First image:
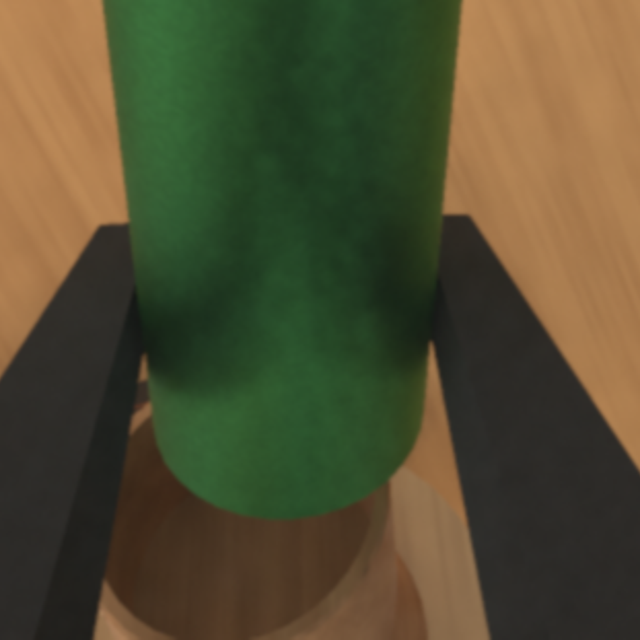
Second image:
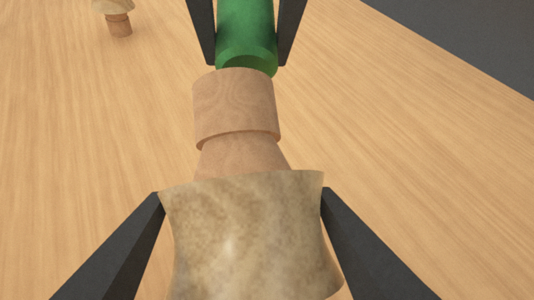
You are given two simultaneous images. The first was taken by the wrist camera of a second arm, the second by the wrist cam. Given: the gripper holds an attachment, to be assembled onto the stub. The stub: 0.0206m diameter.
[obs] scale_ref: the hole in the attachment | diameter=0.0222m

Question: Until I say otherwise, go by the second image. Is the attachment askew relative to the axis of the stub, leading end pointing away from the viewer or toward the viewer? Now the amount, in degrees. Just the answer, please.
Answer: toward, 8 deg
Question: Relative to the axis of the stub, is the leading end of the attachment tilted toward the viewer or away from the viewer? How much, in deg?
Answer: toward, 8 deg
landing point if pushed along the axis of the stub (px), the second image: [233, 69]
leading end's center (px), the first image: [236, 494]
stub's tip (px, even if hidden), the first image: [291, 416]
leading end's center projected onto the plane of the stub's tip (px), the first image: [232, 435]
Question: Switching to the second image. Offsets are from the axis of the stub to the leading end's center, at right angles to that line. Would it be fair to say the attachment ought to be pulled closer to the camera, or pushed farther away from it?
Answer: pushed
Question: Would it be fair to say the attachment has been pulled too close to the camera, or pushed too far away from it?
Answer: pulled
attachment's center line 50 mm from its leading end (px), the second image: [252, 259]
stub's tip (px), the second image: [247, 72]
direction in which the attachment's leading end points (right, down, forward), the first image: [-0.02, -0.77, -0.64]
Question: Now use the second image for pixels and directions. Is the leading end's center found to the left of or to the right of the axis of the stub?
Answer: left
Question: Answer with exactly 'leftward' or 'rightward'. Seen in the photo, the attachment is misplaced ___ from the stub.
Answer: leftward
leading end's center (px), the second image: [233, 88]
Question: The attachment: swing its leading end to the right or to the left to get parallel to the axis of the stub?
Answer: right
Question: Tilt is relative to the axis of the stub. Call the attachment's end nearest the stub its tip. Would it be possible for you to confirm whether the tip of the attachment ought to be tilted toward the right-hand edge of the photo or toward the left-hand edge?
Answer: It ought to be tilted toward the right-hand edge.
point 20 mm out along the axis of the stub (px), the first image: [292, 569]
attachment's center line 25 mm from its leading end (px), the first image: [272, 624]
